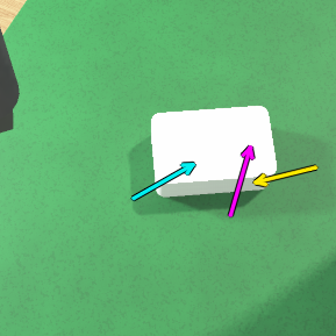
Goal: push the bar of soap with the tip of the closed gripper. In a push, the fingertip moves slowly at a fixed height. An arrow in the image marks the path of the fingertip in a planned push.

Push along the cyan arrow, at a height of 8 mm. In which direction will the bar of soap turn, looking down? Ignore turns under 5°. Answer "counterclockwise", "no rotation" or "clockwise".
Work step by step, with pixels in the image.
The push goes from (133, 198) to (193, 164).
In the image, it goes mostly right.
The center of mass is at (211, 152).
The push's line passes through the center of mass.
Pushing right, through the center of mass, slides it with almost no turn.
Answer: no rotation
